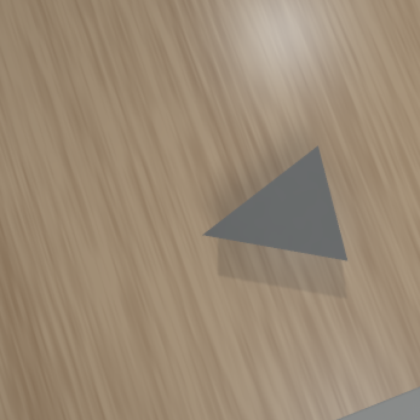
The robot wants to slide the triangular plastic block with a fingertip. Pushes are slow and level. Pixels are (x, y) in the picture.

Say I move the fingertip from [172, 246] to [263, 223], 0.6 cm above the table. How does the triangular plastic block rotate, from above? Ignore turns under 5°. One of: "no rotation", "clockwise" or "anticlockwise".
no rotation

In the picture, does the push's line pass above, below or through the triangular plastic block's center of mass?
Through it

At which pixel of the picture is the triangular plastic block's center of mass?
[290, 214]

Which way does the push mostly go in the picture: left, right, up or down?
right
